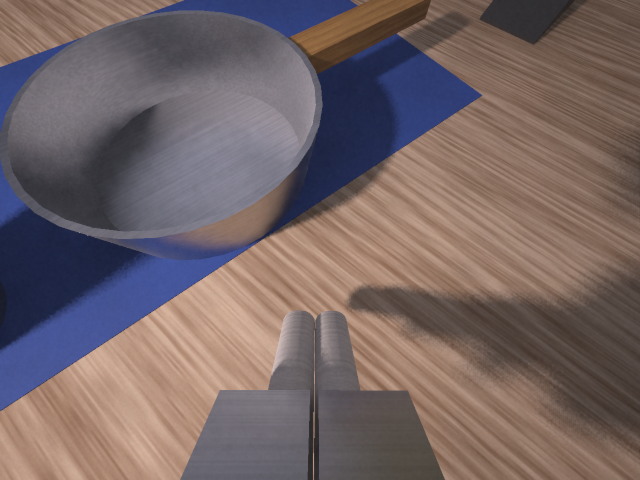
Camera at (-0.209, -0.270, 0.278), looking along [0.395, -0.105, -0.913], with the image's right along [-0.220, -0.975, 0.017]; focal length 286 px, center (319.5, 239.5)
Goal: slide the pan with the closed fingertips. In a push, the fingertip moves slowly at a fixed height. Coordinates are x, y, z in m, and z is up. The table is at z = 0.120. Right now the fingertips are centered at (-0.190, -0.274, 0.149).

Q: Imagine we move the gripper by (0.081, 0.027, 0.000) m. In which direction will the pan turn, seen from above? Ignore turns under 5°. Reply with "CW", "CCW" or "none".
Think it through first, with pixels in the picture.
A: The push goes from (315, 320) to (234, 181).
In the picture, it goes mostly up.
The center of mass is at (204, 139). Projected to the push's height, it's at (197, 125).
The push's line passes through the center of mass.
Pushing up, through the center of mass, slides it with almost no turn.
Answer: none

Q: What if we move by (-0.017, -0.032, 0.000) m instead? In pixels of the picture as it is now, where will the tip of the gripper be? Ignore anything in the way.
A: (397, 342)

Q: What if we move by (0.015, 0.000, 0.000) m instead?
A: (308, 288)

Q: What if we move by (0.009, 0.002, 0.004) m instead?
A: (305, 298)

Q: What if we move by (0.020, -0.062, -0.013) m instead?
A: (421, 260)
